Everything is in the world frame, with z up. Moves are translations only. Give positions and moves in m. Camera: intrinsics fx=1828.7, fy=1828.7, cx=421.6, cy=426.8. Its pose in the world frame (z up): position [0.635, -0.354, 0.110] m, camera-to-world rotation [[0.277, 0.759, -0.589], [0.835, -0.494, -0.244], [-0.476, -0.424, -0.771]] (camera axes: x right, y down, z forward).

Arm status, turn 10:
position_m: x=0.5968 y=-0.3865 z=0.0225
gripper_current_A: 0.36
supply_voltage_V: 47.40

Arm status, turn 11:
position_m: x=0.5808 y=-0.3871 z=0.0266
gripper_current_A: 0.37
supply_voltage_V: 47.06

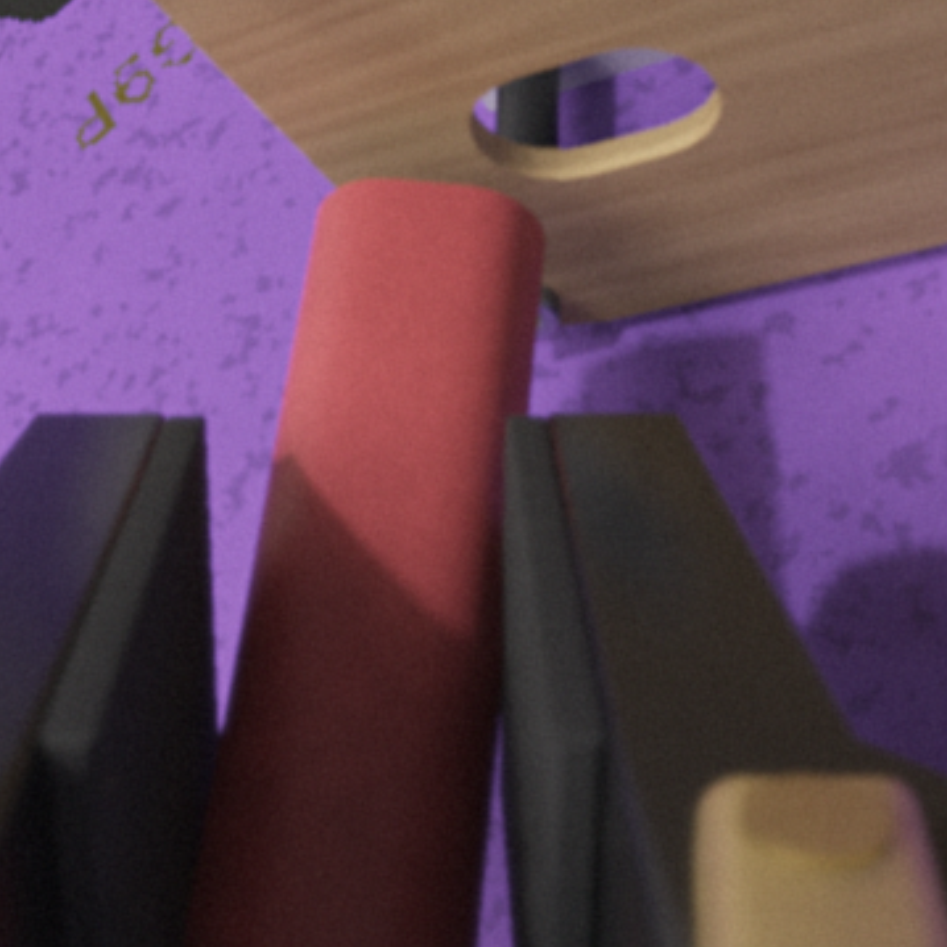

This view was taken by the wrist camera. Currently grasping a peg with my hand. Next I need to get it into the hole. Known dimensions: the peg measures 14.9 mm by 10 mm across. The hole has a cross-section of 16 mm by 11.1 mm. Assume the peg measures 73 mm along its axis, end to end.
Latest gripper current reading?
0.37 A
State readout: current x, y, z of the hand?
x=0.5808 y=-0.3871 z=0.0266
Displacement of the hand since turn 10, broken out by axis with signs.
x=-0.0160 y=-0.0006 z=0.0041
